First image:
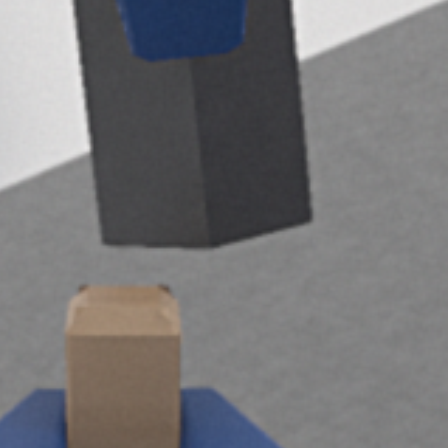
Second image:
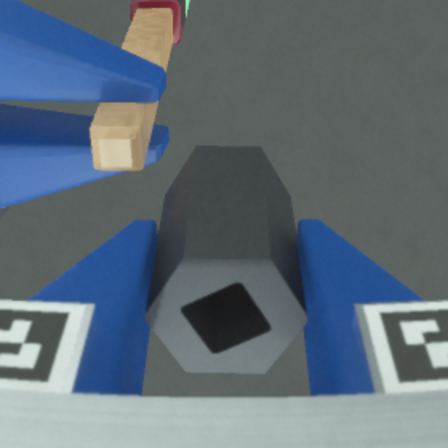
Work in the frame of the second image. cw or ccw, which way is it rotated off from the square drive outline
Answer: ccw
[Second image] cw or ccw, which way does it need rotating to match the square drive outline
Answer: cw
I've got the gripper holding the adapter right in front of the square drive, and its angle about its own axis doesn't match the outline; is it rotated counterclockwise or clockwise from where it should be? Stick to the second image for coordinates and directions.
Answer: It's rotated 29° counterclockwise from where it should be.
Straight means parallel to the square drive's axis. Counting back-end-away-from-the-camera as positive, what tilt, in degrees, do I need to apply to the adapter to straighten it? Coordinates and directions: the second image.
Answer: 6 degrees
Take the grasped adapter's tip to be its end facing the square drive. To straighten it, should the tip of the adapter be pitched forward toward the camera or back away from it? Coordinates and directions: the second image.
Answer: The tip should be pitched forward toward the camera.
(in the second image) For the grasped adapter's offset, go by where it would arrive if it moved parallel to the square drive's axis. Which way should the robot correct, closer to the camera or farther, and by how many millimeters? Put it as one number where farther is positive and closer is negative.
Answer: -4.2 mm
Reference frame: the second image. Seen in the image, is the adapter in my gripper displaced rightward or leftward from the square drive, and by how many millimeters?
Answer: Rightward, 21.8 mm
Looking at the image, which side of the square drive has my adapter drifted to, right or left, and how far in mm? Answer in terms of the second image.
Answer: Right, 21.8 mm
